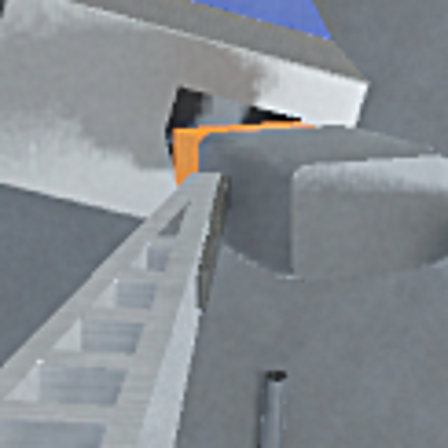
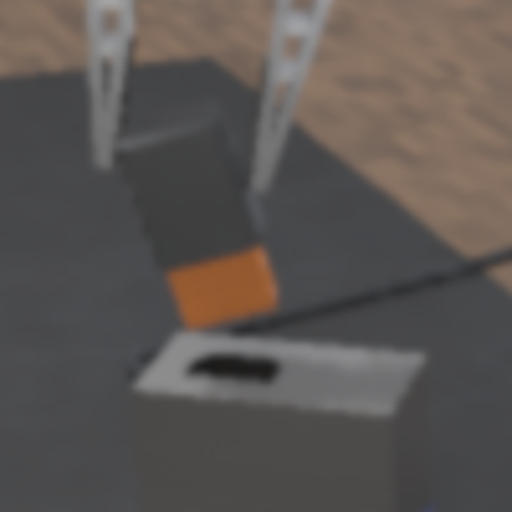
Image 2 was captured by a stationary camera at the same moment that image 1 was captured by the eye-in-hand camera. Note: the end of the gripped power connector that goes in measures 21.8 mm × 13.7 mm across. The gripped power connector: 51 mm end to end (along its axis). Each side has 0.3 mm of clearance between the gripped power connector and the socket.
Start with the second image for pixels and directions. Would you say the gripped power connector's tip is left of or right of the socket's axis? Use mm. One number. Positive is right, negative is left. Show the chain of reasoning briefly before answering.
Tip at (233, 304), socket at (235, 366)
Gap along the axis ≈ 16.2 mm
Pushed straight in, it lands at (236, 367)
Its miss has a component of 0.4 px right
Scale that way ≈ 4.16 px/mm
Offset = 0.4 / 4.16 = 0.1 mm
Answer: +0.1

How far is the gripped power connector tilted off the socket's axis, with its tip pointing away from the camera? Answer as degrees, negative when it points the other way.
+7

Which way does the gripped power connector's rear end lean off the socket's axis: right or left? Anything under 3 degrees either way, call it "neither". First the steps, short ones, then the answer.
Tip at (233, 304)
50 mm back along its center line: (168, 126)
If it were straight, that would be at (223, 106)
The difference has a component of 55.3 px left
At about 4.31 px/mm, that's 55.3 / 4.31 = 12.8 mm
Its rear end leans asin(12.8 / 50) = 15° that way, so its tip points right
Answer: Left

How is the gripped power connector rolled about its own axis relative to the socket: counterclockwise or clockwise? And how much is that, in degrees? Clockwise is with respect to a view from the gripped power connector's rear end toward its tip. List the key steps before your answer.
Across its tip, its midline runs from (189, 315) to (276, 293)
Matched to the socket, that would run from (191, 309) to (275, 300)
So it's rolled about 15° counterclockwise
Answer: 15 degrees counterclockwise
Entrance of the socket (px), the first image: (229, 141)
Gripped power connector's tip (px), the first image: (237, 167)
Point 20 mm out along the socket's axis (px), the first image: (241, 174)
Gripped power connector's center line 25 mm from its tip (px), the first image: (297, 189)
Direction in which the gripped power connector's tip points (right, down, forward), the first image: [-0.40, -0.01, 0.92]
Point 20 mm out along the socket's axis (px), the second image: (231, 289)
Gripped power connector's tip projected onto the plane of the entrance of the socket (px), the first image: (228, 141)

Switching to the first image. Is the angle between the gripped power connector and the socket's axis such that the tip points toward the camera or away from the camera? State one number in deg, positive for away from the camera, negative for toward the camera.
+3

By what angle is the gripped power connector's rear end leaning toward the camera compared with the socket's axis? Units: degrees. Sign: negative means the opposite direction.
+3
